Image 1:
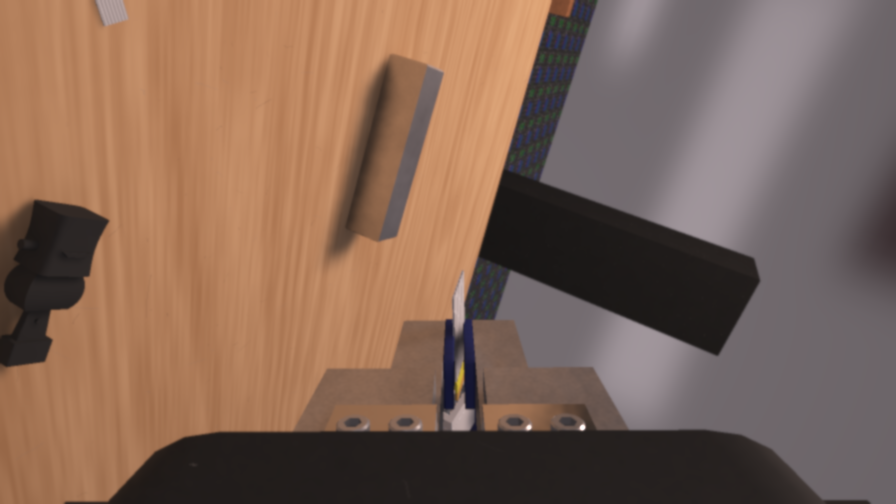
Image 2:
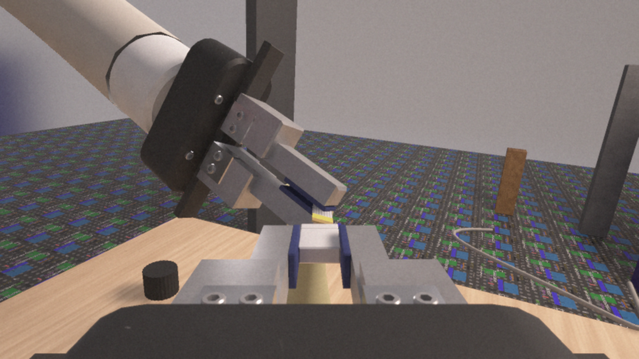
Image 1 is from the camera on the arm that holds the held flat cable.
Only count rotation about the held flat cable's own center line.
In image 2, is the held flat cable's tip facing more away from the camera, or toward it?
toward
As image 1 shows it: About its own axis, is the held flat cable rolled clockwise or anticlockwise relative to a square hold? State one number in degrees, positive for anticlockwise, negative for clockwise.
-15
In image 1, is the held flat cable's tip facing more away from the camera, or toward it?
away
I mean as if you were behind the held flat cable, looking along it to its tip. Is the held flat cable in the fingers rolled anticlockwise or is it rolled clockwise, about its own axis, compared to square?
clockwise
